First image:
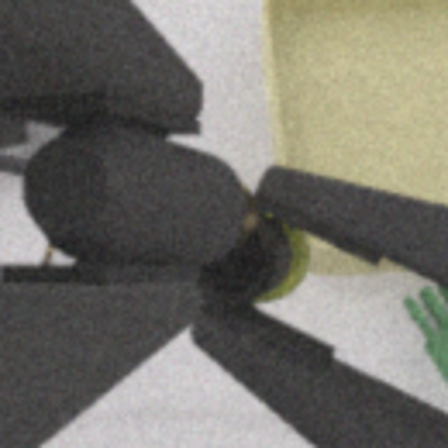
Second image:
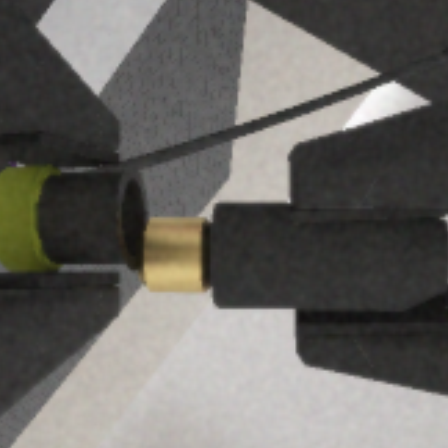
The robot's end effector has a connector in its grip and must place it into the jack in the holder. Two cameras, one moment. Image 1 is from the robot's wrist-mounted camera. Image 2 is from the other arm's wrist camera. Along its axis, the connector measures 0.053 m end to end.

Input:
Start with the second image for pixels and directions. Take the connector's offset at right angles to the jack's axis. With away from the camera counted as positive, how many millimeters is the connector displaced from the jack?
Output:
3.3 mm
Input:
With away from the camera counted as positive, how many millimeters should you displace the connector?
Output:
-3.3 mm
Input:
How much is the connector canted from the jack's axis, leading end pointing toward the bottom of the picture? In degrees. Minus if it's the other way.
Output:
0
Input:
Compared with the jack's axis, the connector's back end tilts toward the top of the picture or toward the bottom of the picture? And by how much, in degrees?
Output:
0°
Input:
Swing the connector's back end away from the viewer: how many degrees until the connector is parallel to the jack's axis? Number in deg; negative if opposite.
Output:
-3
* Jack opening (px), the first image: [226, 255]
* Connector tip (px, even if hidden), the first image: [225, 213]
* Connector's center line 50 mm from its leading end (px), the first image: [76, 188]
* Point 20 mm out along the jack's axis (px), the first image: [185, 256]
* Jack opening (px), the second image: [133, 217]
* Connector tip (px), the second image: [141, 255]
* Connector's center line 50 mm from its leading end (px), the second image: [426, 255]
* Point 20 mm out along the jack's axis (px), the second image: [244, 216]
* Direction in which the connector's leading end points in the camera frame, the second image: [-0.98, 0.00, 0.20]
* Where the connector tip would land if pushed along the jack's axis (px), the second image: [139, 255]
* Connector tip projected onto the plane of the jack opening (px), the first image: [226, 213]
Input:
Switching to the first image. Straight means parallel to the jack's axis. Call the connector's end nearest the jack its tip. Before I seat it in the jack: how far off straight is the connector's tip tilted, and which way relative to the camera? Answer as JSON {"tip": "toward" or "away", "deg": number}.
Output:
{"tip": "toward", "deg": 3}
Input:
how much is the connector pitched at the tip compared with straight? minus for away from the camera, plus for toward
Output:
+3°
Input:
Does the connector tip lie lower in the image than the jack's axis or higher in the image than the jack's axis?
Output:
Higher
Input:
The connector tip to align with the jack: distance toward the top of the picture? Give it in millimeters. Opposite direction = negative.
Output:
-7.5
